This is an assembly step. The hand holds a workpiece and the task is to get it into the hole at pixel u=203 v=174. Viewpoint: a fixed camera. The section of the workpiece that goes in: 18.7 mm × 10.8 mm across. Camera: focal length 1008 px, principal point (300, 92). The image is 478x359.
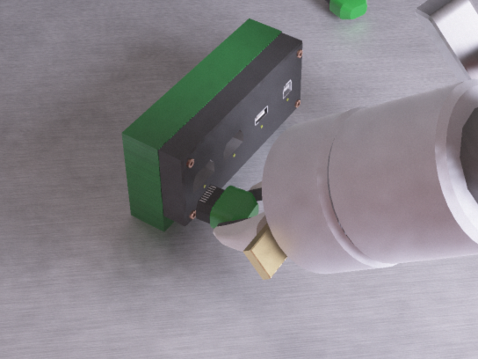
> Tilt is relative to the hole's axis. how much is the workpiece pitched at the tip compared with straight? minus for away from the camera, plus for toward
+4°
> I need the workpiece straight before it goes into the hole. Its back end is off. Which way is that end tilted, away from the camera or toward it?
Away from the camera.
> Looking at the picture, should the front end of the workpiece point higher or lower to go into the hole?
higher
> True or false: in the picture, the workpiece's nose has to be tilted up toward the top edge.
True
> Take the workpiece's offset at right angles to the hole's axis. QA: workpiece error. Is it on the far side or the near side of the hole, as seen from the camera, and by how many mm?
Near side, 10.9 mm
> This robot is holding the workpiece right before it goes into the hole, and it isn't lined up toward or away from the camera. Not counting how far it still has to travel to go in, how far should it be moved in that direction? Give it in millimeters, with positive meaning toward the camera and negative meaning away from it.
-10.9 mm
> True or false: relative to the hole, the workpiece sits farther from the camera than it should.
False
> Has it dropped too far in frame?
Yes
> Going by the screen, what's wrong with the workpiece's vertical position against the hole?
It's low
